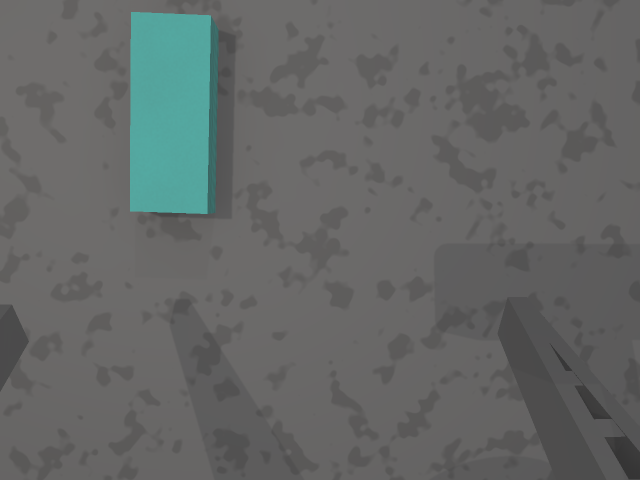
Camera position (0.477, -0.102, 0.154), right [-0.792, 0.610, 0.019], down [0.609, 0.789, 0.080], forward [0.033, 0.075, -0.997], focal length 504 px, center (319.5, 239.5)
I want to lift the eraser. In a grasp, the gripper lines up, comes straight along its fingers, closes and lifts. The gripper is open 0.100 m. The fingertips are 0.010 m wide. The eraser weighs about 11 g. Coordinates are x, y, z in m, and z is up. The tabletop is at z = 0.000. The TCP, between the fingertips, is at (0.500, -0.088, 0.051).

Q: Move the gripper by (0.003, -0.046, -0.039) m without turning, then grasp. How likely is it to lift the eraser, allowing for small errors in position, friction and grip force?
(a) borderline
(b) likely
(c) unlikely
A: a
